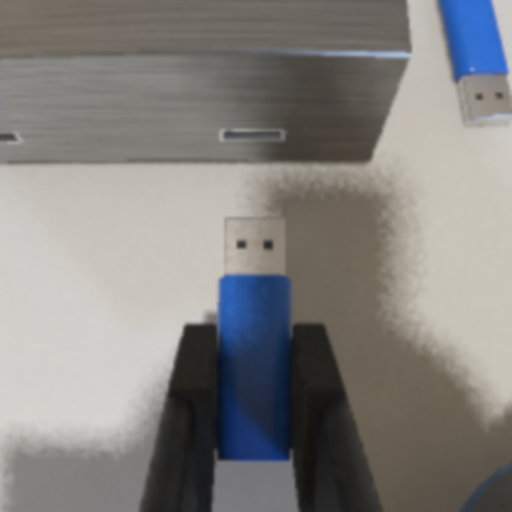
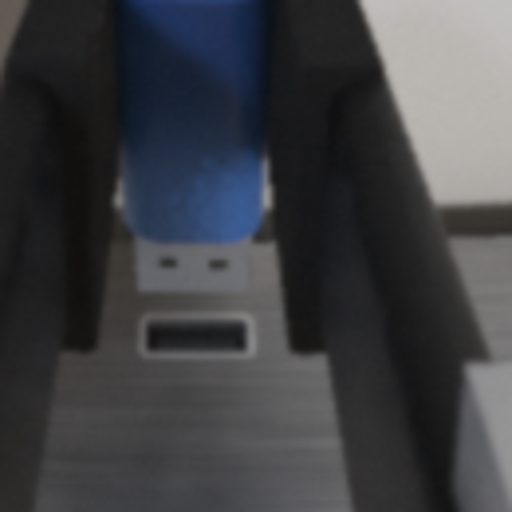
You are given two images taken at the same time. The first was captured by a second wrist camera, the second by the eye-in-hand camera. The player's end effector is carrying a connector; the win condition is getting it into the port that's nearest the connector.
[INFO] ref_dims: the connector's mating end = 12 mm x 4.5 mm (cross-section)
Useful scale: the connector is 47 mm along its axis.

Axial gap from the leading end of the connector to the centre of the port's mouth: 20.4 mm
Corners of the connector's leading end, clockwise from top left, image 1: [224, 216], [285, 217], [284, 223], [224, 223]
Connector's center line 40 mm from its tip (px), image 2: [194, 25]
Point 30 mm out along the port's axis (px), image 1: [251, 272]
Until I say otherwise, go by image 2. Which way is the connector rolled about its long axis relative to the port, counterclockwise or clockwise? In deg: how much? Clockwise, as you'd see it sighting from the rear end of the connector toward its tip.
0°
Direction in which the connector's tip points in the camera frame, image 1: [0.01, -0.96, 0.27]
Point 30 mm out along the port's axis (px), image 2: [198, 190]
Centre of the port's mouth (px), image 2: [197, 336]
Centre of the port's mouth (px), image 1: [252, 135]
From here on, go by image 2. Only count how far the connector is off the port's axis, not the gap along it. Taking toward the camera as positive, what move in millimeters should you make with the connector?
-4.7 mm
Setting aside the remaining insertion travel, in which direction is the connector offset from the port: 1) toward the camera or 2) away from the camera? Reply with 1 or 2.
1
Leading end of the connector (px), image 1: [254, 220]
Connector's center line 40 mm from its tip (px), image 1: [254, 422]
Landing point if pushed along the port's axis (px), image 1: [255, 126]
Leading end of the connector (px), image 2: [193, 276]
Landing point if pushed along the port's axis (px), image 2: [193, 368]
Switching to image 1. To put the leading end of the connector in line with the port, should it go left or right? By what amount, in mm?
Left, 0.5 mm
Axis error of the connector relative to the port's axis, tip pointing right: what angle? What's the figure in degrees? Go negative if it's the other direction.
0
